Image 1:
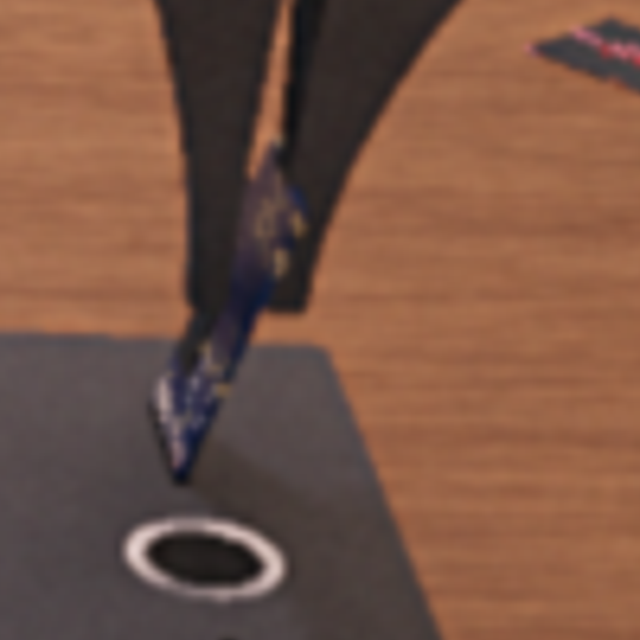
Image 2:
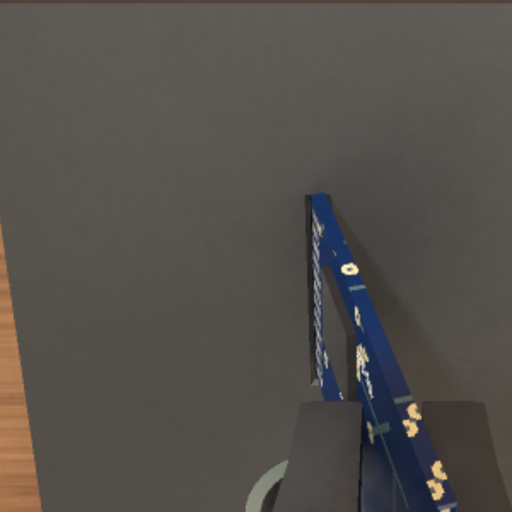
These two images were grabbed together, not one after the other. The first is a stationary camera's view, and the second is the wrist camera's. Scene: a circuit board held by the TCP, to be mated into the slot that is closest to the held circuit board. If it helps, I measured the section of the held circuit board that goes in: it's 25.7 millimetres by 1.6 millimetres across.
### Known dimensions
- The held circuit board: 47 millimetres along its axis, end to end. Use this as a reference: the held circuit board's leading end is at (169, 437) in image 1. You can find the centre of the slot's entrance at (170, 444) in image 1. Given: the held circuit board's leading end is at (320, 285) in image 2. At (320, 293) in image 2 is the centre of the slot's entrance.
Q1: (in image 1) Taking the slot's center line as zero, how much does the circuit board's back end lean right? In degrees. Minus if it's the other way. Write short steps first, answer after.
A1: Tip at (169, 437)
30 mm back along its center line: (246, 268)
If it were straight, that would be at (191, 257)
The difference has a component of 55.9 px right
At about 6.82 px/mm, that's 55.9 / 6.82 = 8.2 mm
Its back end leans asin(8.2 / 30) = 16° that way, so its tip points left
So: 16
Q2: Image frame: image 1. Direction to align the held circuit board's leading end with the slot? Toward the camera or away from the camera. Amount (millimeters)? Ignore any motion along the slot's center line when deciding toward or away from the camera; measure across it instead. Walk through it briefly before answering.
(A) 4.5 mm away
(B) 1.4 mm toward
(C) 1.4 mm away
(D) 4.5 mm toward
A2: Image 1: tip at (169, 437), slot at (170, 444)
Image 2: tip at (320, 285), slot at (320, 293)
Let g be the gap along the axis, d the offset away from image 1's camera, and s the offset to the right in image 1
s ≈ -0.3 mm
In image 1 it looks 1.1 mm out along the axis: 0.89 g + 0.45 d = 1.1
In image 2 it looks -0.9 mm out along the axis: 0.58 g - 0.81 d + 0.06 s = -0.9
Solving: g = 0.5 mm, d = 1.4 mm
So: B
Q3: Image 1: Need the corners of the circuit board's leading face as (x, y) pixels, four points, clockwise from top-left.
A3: (153, 396), (163, 399), (186, 479), (176, 476)
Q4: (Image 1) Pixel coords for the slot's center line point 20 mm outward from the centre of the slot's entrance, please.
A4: (184, 325)
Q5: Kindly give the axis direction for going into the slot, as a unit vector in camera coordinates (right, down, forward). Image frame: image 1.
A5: [-0.06, 0.93, 0.37]
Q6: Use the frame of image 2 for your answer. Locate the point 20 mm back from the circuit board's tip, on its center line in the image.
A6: (360, 399)
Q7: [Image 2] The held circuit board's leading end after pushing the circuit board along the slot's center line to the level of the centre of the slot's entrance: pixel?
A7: (320, 283)
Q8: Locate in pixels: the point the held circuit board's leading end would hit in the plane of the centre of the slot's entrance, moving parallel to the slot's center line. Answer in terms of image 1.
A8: (169, 440)
